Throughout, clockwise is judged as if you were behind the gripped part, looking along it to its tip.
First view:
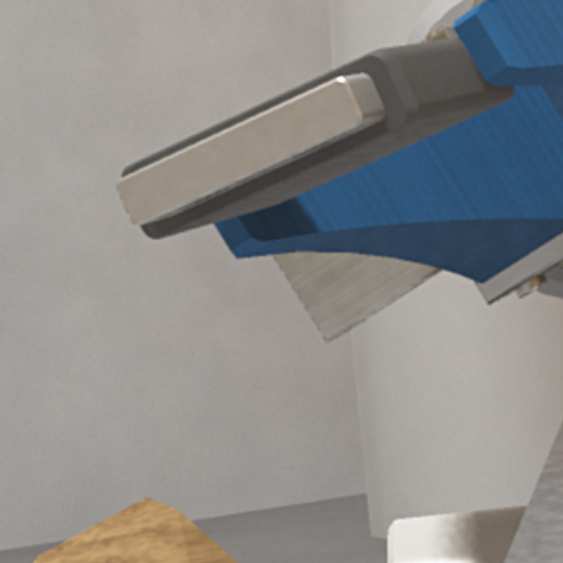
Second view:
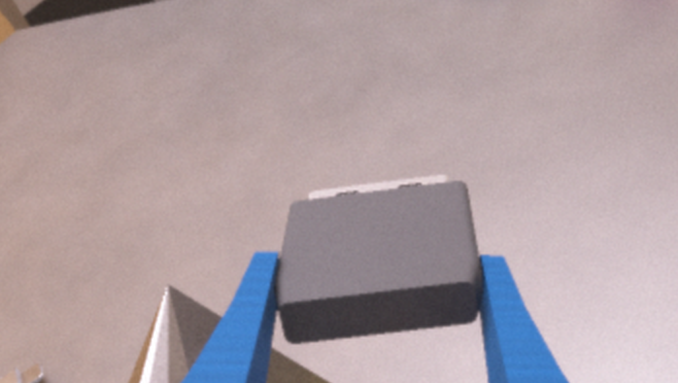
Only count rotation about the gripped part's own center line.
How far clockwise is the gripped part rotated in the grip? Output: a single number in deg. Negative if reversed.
-9
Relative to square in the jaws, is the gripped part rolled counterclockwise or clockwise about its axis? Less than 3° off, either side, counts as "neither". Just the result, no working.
Counterclockwise
